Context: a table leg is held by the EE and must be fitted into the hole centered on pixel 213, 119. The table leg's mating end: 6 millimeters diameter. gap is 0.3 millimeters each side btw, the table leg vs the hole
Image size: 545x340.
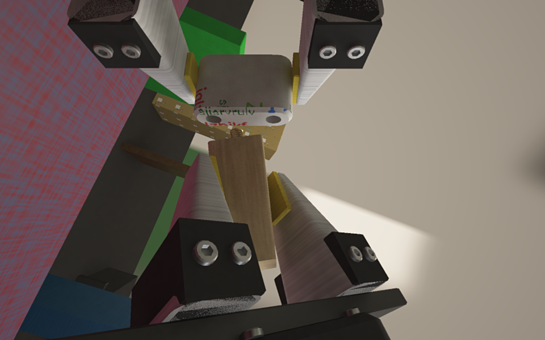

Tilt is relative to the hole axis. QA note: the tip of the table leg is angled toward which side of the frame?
Left
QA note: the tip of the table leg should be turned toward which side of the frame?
Right
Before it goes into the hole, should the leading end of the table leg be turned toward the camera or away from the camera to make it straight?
toward
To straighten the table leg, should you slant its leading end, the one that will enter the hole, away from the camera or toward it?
toward
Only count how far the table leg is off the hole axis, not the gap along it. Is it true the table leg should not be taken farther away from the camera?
Yes
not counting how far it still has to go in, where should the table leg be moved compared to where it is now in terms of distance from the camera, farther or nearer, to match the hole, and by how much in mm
nearer, 5.1 mm
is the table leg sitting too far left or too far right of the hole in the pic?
too far right
